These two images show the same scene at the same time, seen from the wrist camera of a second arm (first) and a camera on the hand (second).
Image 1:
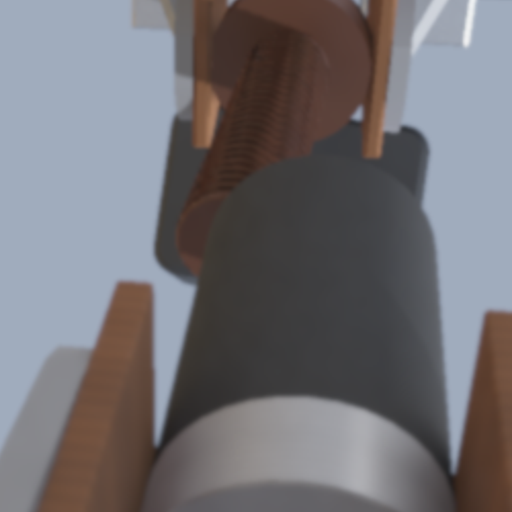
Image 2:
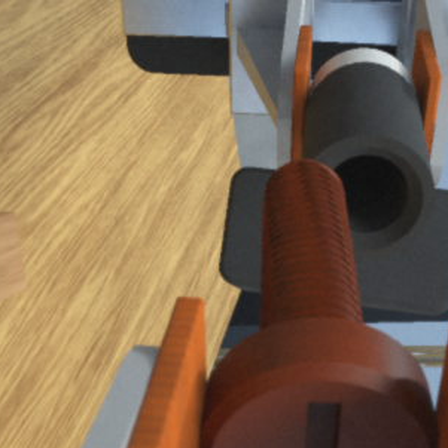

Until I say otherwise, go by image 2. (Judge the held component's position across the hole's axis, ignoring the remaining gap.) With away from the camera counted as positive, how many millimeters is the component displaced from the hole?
-4.9 mm
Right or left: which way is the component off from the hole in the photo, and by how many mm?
Left, 7.9 mm
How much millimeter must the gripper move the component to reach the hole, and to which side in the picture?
7.9 mm to the right
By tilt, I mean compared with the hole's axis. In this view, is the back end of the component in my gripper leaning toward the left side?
No
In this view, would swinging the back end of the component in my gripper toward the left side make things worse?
No
